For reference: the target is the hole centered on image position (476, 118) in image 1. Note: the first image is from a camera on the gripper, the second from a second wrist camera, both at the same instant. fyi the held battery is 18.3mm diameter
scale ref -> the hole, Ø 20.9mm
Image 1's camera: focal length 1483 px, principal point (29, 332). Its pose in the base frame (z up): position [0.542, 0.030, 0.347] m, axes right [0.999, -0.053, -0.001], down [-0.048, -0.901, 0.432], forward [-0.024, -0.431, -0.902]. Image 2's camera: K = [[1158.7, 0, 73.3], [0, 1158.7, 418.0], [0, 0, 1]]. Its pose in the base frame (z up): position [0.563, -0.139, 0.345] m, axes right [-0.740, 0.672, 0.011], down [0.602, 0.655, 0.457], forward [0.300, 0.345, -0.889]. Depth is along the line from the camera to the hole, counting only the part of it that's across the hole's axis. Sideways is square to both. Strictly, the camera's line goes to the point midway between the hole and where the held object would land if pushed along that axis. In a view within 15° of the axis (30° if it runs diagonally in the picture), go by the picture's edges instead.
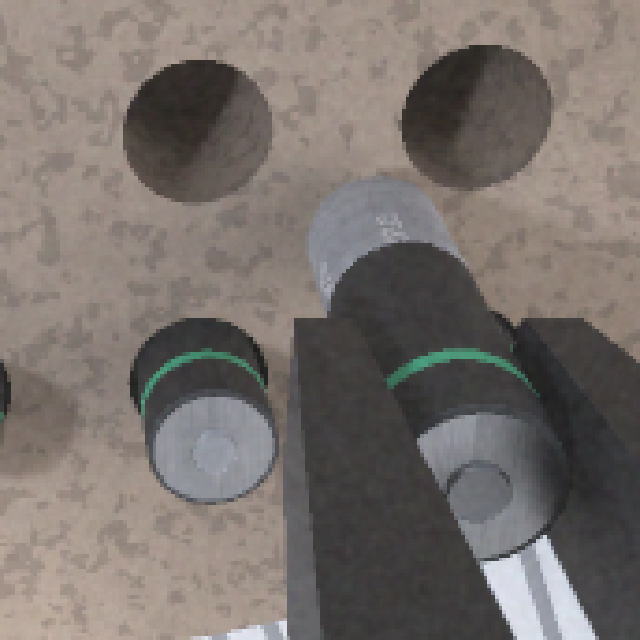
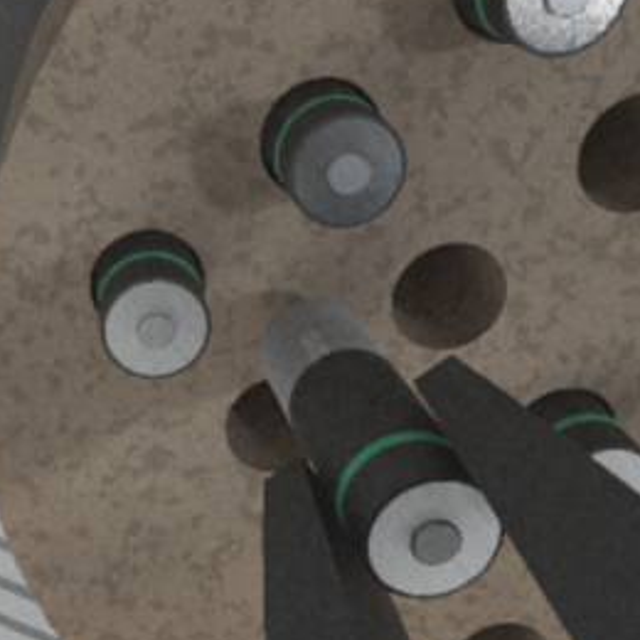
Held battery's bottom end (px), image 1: (373, 239)
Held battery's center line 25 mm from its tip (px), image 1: (405, 315)
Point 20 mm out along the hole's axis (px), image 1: (519, 166)
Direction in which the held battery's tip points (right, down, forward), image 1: [0.05, -0.43, 0.90]
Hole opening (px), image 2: (279, 425)
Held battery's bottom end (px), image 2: (310, 346)
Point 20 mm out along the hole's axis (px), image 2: (298, 478)
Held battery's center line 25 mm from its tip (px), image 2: (348, 406)
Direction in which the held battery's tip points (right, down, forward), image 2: [-0.05, -0.43, 0.90]
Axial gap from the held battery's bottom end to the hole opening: 0.9 cm
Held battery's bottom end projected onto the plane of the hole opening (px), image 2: (301, 327)
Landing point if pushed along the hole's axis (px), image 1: (360, 215)
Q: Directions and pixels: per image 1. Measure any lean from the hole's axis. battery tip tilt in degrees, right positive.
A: 3
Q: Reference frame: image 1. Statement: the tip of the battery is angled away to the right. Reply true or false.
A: true
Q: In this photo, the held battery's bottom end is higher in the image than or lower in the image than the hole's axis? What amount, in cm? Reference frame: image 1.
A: 1.4 cm lower
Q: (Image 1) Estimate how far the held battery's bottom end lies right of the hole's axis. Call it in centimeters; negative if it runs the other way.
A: -1.5
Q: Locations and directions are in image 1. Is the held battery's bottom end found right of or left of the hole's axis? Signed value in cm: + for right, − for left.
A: -1.5
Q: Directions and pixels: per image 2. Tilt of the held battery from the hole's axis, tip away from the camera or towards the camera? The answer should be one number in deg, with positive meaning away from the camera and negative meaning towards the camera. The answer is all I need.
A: 1
